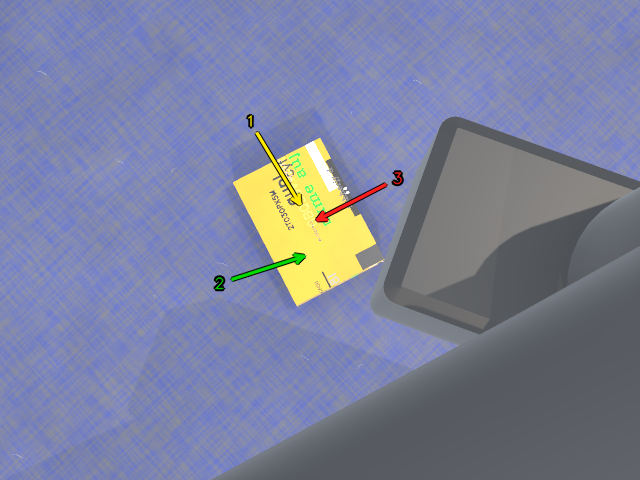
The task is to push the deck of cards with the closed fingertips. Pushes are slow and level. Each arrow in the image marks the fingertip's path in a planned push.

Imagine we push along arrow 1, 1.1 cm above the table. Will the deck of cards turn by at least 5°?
No.
